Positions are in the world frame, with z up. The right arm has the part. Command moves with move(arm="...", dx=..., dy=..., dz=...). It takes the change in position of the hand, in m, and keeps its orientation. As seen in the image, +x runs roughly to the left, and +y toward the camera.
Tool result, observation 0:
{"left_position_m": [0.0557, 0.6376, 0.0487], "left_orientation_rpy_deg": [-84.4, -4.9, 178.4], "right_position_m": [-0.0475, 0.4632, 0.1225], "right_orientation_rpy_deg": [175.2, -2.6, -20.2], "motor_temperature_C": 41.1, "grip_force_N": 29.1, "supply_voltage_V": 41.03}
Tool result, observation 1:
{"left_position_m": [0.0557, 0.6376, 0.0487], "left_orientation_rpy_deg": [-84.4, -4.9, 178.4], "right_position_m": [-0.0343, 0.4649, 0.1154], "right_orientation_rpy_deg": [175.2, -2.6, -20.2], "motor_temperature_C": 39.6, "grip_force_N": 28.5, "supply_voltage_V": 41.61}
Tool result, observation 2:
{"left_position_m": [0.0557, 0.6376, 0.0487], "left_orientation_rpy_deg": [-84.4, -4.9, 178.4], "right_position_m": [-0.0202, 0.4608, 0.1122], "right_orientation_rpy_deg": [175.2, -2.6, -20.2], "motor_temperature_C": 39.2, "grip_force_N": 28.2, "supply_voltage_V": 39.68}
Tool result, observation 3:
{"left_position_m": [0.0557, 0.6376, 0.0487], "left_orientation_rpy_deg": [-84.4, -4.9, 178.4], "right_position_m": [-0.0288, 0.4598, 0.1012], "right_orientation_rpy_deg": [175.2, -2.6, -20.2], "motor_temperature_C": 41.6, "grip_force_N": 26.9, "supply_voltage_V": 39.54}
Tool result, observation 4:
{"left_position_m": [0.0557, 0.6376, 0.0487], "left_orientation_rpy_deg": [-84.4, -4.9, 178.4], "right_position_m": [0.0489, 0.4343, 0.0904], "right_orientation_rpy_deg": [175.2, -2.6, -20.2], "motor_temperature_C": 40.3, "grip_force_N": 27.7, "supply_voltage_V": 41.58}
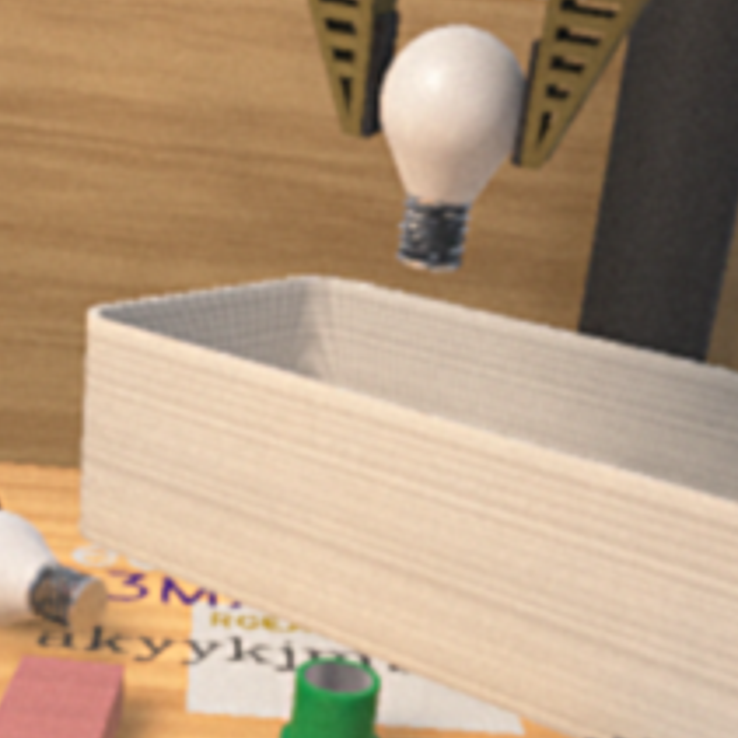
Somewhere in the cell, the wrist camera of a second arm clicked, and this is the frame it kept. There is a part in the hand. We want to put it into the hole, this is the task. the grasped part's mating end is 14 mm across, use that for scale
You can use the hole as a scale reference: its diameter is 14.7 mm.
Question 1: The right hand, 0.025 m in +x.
move(arm="right", dx=0.0250, dy=0.0000, dz=0.0000)
